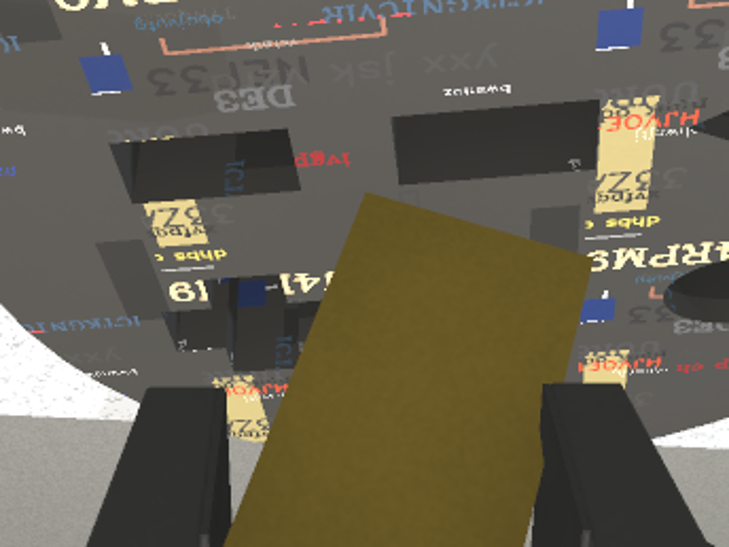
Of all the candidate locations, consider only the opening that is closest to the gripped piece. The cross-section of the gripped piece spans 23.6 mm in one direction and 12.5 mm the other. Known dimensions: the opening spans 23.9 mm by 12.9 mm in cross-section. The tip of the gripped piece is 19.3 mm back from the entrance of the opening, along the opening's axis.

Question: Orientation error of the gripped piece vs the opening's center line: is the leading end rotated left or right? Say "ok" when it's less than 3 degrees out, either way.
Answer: Right
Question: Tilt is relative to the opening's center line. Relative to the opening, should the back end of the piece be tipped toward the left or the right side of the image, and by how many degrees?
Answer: Toward the right side, 21 degrees
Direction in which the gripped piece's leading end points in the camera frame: [0.33, -0.72, 0.61]
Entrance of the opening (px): (495, 143)
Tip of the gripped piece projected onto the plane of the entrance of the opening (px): (457, 116)
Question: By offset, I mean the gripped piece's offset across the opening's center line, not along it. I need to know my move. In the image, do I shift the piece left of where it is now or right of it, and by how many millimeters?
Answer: Right of it, 4.1 mm
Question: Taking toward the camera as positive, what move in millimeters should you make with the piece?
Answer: -5.8 mm
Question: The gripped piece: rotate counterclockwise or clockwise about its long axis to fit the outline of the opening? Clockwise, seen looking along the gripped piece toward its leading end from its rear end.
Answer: Counterclockwise
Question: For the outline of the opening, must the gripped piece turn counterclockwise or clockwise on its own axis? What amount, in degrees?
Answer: Counterclockwise, 7 degrees
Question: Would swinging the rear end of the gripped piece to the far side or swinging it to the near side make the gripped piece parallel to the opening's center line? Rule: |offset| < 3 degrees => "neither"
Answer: neither
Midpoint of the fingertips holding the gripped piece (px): (383, 485)
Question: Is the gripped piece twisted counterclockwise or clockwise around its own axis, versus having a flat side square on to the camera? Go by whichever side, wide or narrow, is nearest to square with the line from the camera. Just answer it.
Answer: Counterclockwise
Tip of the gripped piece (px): (472, 256)
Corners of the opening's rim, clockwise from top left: (390, 116), (600, 99), (595, 169), (399, 185)
